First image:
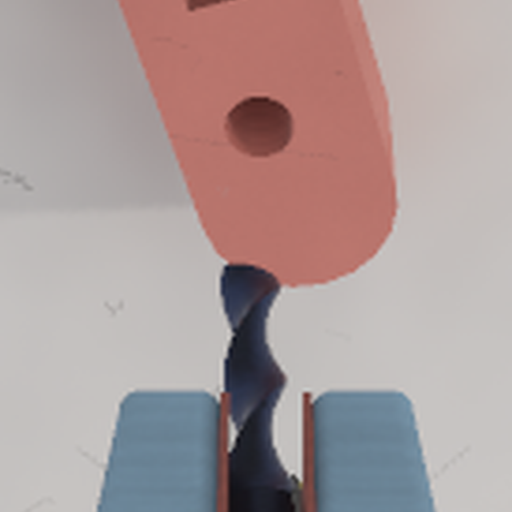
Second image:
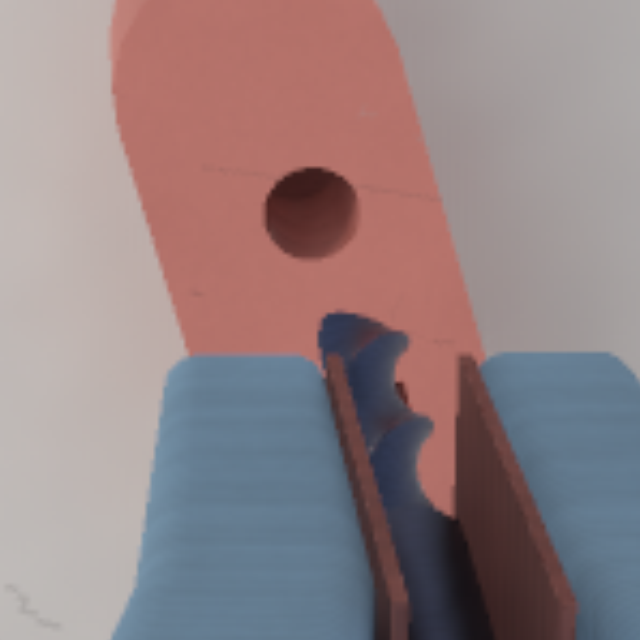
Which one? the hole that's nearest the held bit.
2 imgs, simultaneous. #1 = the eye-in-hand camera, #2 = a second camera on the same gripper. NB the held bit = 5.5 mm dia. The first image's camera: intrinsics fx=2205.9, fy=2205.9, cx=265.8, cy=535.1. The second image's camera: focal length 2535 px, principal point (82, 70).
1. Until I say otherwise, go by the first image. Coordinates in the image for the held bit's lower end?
(250, 276)

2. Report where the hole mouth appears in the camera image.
(259, 127)

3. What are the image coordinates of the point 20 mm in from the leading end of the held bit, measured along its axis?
(256, 415)

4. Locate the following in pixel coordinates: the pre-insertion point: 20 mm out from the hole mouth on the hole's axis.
(258, 239)

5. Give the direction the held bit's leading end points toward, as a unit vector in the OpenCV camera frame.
[-0.03, -0.67, 0.74]

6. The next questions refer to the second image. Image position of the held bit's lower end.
(362, 335)

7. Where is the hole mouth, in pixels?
(312, 213)

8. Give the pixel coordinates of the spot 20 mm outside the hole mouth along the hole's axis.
(340, 310)

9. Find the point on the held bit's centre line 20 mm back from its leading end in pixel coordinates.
(390, 461)

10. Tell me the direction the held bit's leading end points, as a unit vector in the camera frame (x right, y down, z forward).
[0.03, -0.23, 0.97]

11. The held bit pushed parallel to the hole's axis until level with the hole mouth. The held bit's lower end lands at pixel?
(322, 208)

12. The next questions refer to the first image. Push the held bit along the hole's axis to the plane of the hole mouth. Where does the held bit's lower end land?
(251, 130)

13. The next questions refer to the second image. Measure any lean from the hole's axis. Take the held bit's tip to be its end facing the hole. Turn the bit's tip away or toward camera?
toward

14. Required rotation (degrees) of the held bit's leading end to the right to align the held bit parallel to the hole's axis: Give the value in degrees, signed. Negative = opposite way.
-1
